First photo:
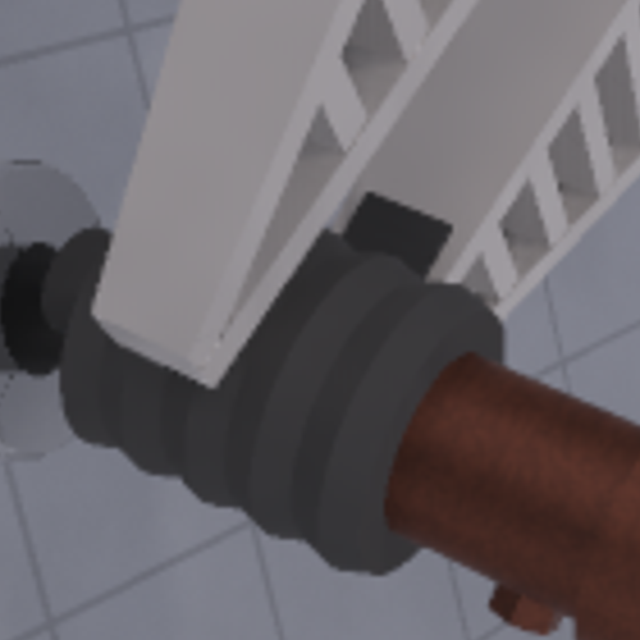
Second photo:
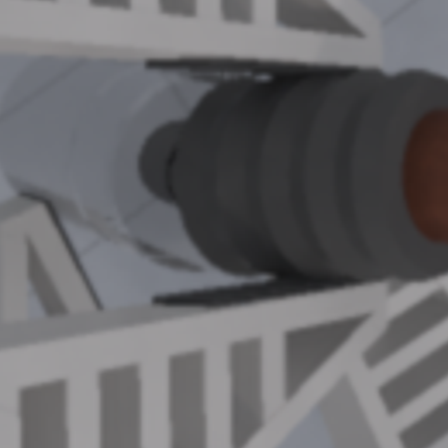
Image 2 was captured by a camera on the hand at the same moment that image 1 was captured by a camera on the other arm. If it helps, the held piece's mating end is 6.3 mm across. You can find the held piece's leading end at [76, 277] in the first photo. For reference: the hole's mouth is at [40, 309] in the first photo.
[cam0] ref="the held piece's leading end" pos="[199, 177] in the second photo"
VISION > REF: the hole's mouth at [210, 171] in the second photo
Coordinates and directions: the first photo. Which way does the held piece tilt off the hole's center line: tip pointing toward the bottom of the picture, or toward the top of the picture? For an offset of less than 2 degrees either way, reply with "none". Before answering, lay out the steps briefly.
Tip at [76, 277]
30 mm back along its center line: [555, 498]
If it were straight, that would be at [596, 277]
The difference has a component of 222.3 px toward the bottom of the picture
At about 20.52 px/mm, that's 222.3 / 20.52 = 10.8 mm
Its rear end leans asin(10.8 / 30) = 21° that way, so its tip points toward the top of the picture
Answer: up

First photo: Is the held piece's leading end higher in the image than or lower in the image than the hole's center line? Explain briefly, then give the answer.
Tip at [76, 277], hole at [40, 309]
Gap along the axis ≈ 1.9 mm
Pushed straight in, it lands at [48, 277]
Its miss has a component of 31.9 px toward the top of the picture
Scale that way ≈ 17.83 px/mm
Offset = 31.9 / 17.83 = 1.8 mm
Answer: higher

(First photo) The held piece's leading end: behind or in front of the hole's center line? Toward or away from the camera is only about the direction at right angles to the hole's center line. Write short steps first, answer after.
The first photo: tip at [76, 277], hole at [40, 309]
The second photo: tip at [199, 177], hole at [210, 171]
Let g be the gap along the axis, d the offset away from the first photo's camera, and s the offset downward in the first photo
s ≈ -1.8 mm
In the first photo it looks 2.0 mm out along the axis: 0.82 g + 0.57 d + 0.01 s = 2.0
In the second photo it looks -0.7 mm out along the axis: 0.48 g - 0.6 d + 0.64 s = -0.7
Solving: g = 1.9 mm, d = 0.8 mm
Answer: behind
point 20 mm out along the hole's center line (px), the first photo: [366, 312]
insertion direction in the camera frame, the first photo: [-0.90, 0.00, 0.43]
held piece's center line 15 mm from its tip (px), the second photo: [351, 176]
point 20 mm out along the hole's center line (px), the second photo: [344, 216]
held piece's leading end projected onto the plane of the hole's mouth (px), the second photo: [187, 173]

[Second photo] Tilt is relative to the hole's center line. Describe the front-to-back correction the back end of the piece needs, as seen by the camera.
Leaning toward the camera
